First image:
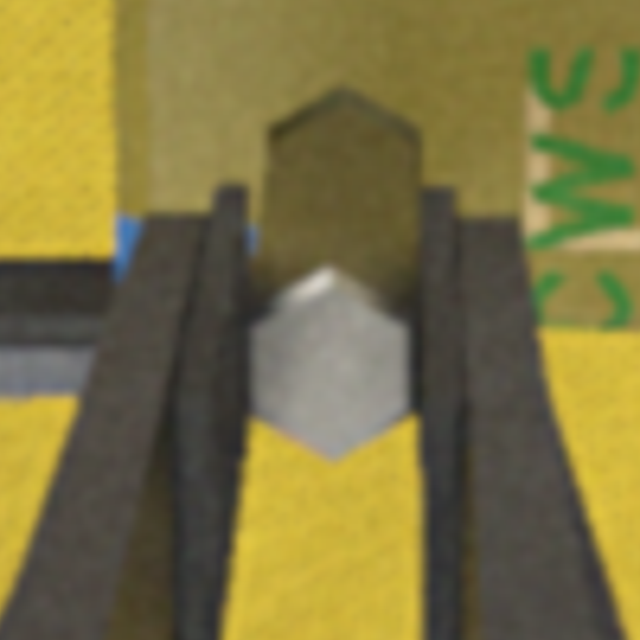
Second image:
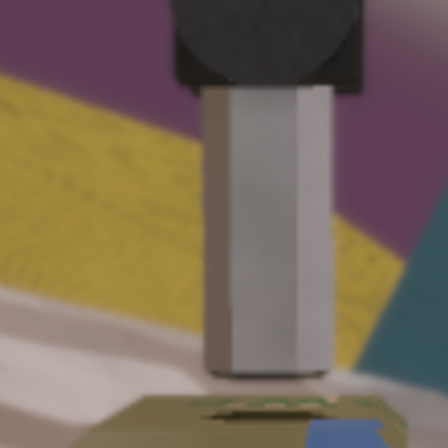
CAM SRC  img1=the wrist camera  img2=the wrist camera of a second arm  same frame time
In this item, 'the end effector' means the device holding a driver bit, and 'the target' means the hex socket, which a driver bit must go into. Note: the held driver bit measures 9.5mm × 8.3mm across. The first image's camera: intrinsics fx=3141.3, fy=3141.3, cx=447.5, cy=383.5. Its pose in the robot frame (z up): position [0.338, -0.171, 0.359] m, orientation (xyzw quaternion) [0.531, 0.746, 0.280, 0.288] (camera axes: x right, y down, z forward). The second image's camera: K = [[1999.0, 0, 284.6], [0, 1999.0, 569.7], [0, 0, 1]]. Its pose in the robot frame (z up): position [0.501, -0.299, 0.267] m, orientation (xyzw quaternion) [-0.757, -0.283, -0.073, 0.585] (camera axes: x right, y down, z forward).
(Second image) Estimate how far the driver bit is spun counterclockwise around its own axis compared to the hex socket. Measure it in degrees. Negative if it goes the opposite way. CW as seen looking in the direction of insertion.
0
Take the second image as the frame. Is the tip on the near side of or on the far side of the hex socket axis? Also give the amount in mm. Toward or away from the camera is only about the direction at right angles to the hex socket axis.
0.0 mm
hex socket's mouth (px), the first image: [344, 170]
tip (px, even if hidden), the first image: [343, 184]
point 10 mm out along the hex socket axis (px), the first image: [340, 221]
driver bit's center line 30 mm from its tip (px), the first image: [330, 362]
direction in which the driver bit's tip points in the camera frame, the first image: [-0.01, -0.34, 0.94]
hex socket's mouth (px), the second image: [268, 416]
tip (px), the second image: [268, 377]
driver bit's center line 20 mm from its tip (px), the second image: [266, 100]
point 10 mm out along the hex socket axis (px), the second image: [268, 280]
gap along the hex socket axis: 2.9 mm
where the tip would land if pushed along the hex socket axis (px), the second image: [268, 416]
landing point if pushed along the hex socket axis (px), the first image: [344, 170]
